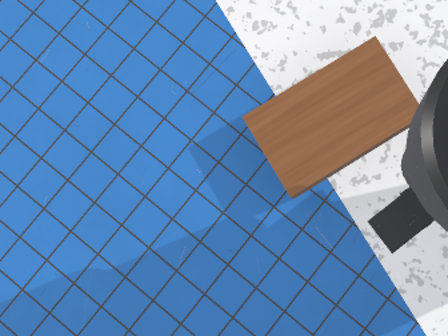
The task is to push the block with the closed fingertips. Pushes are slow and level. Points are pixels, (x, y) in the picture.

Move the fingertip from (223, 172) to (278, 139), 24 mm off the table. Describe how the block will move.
It slides along with almost no turn.
